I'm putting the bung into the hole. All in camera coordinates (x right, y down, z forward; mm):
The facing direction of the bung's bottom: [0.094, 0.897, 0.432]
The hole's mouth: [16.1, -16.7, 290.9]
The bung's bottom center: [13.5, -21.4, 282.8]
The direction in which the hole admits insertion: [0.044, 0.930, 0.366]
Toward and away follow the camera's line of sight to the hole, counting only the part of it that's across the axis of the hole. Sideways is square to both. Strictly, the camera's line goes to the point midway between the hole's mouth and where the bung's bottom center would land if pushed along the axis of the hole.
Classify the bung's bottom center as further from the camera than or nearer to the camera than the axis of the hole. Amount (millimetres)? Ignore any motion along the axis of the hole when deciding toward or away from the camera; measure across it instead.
6.0 mm nearer
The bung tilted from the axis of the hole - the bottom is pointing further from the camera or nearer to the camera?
further
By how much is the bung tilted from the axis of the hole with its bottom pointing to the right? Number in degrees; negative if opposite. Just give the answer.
3
